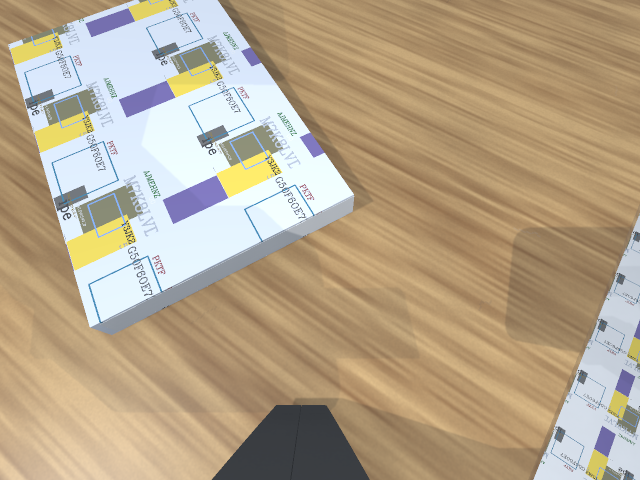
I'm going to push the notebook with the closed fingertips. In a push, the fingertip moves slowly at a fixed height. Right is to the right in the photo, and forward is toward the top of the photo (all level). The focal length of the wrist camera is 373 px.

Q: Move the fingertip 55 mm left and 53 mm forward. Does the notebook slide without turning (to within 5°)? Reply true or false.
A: false
